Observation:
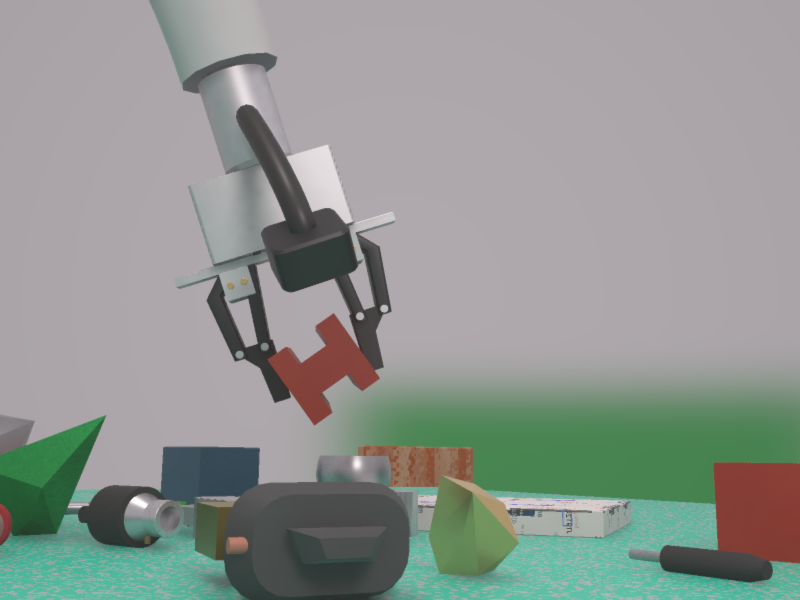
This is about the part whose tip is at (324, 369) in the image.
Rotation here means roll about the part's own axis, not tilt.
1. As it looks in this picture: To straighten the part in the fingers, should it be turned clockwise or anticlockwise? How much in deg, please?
Clockwise, 18 deg
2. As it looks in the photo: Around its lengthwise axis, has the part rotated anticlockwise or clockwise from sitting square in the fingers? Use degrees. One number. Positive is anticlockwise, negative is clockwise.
18
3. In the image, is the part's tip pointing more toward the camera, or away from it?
Toward
